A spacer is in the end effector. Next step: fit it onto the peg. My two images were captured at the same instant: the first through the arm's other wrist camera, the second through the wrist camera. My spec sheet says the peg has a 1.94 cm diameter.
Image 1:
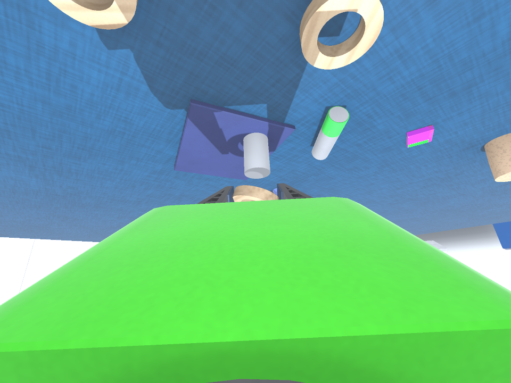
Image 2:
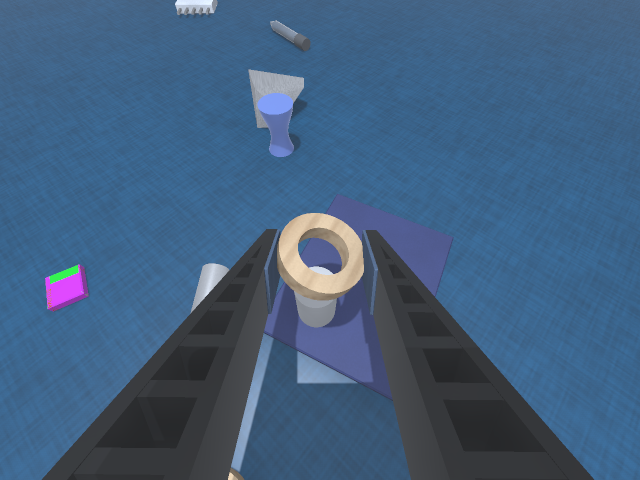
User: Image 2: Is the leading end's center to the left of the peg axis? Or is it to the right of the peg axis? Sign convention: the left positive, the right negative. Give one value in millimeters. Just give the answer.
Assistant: -1.1

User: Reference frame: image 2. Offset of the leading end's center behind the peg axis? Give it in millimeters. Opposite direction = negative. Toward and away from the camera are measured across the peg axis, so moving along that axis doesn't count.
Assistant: 5.1

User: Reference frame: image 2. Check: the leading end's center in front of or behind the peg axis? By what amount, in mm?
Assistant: 5.1 mm behind

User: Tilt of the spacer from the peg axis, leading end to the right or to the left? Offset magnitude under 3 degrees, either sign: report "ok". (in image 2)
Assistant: left

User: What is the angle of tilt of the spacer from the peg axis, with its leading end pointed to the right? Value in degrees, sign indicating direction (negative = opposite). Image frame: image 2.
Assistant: -17.1
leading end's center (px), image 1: (257, 195)
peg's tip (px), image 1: (257, 173)
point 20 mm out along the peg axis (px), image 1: (258, 198)
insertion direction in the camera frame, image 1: [-0.05, -0.94, 0.35]
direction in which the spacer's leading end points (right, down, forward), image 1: [0.25, -0.91, 0.33]
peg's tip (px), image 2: (315, 286)
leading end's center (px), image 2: (318, 259)
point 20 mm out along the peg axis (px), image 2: (315, 265)
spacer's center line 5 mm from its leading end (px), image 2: (321, 253)
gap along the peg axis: 15.4 mm
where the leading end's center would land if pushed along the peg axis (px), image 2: (318, 275)
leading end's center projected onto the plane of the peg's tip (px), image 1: (256, 176)
